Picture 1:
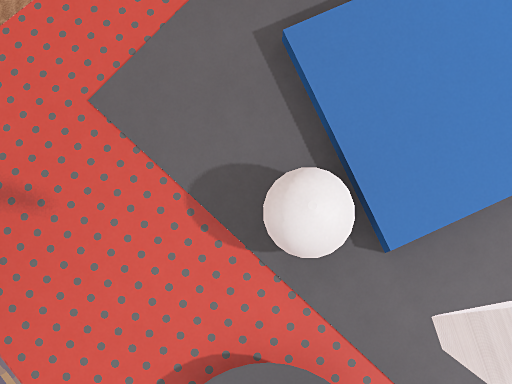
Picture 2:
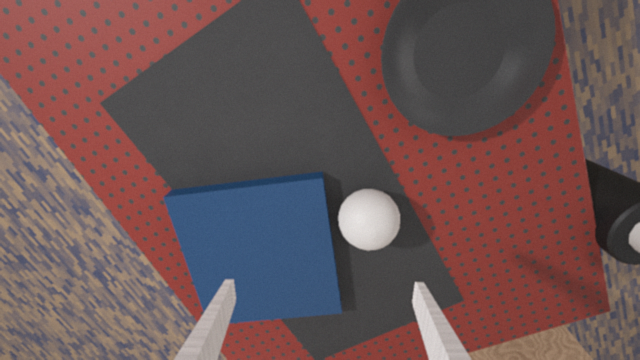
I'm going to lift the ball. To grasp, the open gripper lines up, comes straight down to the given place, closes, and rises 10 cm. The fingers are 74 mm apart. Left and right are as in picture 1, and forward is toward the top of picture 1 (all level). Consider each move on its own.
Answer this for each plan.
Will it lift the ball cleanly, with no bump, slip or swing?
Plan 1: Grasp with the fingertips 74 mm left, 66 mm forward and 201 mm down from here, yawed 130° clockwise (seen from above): Yes
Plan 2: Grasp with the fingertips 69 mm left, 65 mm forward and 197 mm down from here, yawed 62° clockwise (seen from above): Yes
